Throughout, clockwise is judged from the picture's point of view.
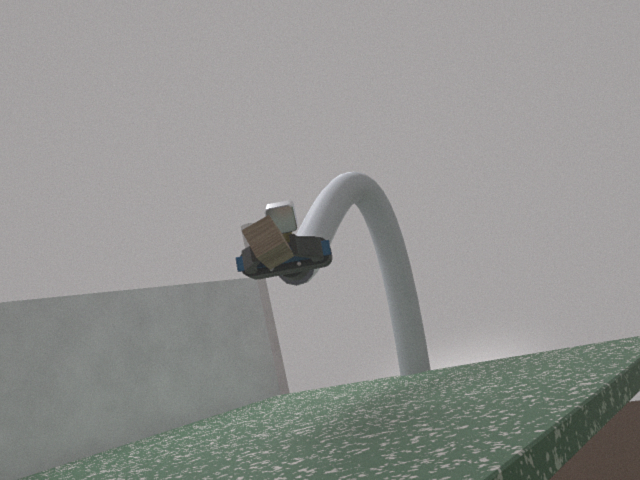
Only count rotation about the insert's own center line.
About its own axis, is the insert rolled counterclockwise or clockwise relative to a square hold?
counterclockwise
